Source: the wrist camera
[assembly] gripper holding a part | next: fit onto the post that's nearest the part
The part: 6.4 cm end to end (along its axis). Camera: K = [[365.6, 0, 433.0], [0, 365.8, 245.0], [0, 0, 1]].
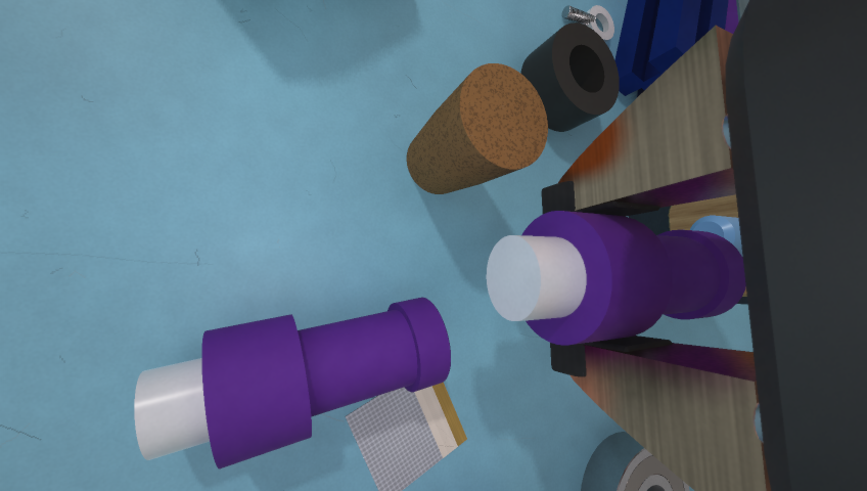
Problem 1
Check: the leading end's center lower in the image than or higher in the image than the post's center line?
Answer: lower
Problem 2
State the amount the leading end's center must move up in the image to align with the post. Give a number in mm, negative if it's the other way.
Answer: 10.8
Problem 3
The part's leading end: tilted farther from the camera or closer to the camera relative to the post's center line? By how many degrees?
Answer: 0°
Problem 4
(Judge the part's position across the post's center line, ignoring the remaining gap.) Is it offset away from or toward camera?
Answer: Toward
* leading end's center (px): (696, 273)
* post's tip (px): (707, 235)
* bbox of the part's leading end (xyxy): [654, 231, 748, 317]
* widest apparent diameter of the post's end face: 33 px
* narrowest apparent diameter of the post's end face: 29 px
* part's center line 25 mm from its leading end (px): (637, 275)
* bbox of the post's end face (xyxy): [691, 221, 724, 250]
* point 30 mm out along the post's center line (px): (640, 232)
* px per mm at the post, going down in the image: 3.4
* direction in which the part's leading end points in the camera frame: [0.90, 0.02, 0.44]
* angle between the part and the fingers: 90°
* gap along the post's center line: 7.8 mm
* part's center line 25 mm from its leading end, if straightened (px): (637, 275)
